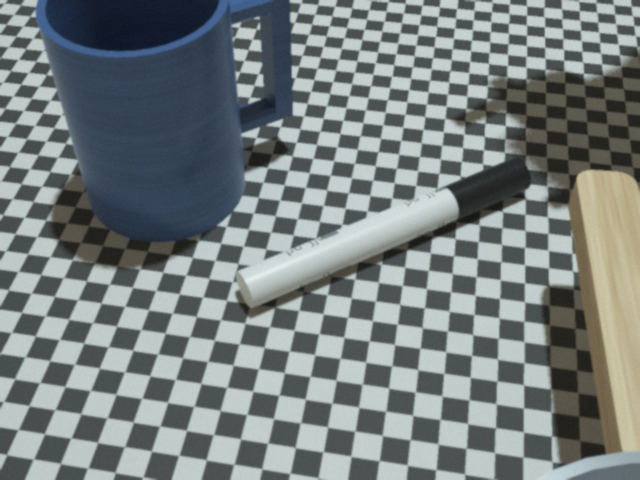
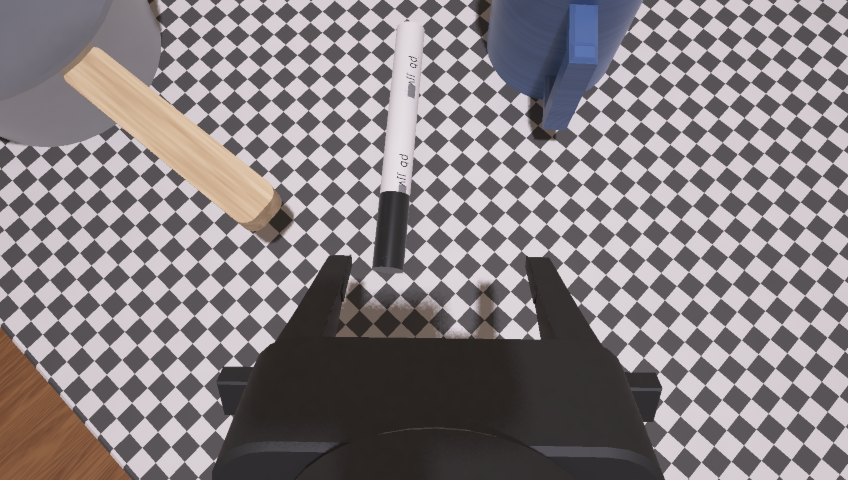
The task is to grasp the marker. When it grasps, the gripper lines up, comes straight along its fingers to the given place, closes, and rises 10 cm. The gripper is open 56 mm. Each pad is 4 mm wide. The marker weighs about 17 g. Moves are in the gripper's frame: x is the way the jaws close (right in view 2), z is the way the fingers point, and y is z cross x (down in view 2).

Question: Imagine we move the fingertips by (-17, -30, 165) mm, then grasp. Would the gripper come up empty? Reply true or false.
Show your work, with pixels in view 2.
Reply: Open fingertips: (356, 48) and (460, 49)
Their height above the table: 22 mm
Way in: clear.
Between the pads: nothing. They close 6 mm to the side of it.
Answer: true

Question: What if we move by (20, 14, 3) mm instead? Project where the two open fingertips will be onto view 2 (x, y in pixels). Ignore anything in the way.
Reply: (414, 290) and (581, 292)

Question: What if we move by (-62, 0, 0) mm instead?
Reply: (161, 257) and (332, 259)

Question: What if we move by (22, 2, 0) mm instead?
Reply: (419, 266) and (592, 267)

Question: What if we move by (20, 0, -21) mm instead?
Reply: (411, 299) and (604, 301)
